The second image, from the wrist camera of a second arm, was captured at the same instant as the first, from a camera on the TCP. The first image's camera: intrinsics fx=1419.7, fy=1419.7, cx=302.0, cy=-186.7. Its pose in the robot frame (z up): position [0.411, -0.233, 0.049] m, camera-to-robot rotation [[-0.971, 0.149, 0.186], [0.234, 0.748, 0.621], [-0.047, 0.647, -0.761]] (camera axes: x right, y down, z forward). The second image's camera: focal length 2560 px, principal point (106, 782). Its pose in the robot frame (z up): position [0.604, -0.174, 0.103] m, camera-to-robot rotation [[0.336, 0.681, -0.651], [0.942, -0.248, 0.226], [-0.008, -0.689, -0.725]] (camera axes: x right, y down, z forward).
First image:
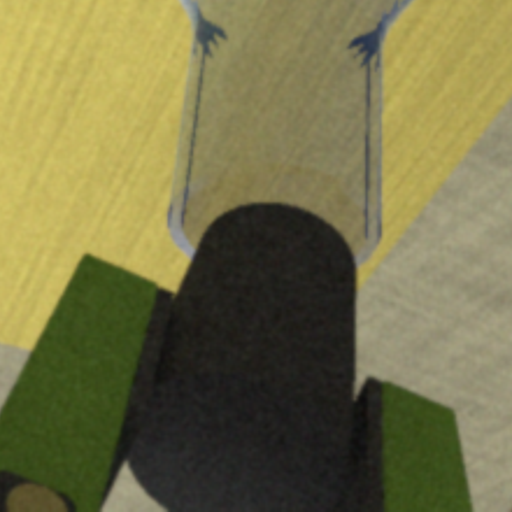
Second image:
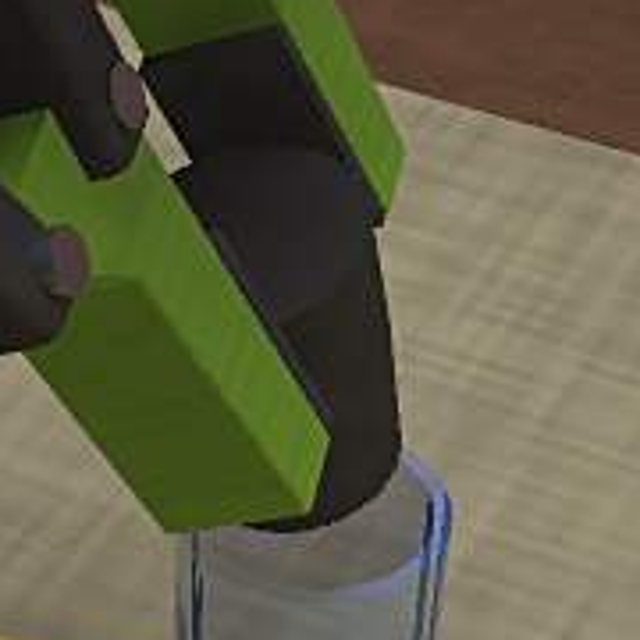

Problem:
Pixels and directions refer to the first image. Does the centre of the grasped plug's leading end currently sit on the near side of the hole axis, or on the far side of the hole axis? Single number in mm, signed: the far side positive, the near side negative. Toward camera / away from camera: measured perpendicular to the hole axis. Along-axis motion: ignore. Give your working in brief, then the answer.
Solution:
The first image: leading end at (276, 266), hole at (274, 227)
The second image: leading end at (300, 455), hole at (314, 509)
Let g be the gap along the axis, d the offset away from the first image's camera, and s the offset to the right in the first image
s ≈ 0.5 mm
In the first image it looks 3.9 mm out along the axis: 0.84 g + 0.55 d = 3.9
In the second image it looks -1.5 mm across the axis (right is positive): 0.99 d - 0.15 s = -1.5
Solving: g = 5.6 mm, d = -1.4 mm
So: -1.4
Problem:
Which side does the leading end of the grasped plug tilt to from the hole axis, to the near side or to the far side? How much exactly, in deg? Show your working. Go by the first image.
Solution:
If it were straight, the grasped plug would be seen about 58° from end-on
It's seen about 44° from end-on
Its back end leans 58 - 44 = 14° to the near side, so its leading end points to the far side
So: 14 degrees to the far side
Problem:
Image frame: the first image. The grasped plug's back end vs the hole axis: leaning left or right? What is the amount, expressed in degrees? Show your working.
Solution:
Leading end at (276, 266)
20 mm back along its center line: (243, 415)
If it were straight, that would be at (263, 449)
The difference has a component of 22.2 px left
At about 10.44 px/mm, that's 22.2 / 10.44 = 2.1 mm
Its back end leans asin(2.1 / 20) = 6° that way, so its leading end points right
So: 6 degrees left
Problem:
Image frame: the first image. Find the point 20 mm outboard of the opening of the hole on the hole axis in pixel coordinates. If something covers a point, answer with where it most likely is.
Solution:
(261, 400)
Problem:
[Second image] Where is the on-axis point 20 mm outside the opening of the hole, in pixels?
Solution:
(326, 319)
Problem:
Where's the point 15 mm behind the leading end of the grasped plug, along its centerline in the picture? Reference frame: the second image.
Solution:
(263, 329)
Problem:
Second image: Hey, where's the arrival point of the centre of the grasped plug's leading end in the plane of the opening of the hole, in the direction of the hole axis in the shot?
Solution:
(297, 505)
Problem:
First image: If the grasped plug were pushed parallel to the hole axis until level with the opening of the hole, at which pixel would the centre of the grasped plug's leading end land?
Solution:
(279, 221)
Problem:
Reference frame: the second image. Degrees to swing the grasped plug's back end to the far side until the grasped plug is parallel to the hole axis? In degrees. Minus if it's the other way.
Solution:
8
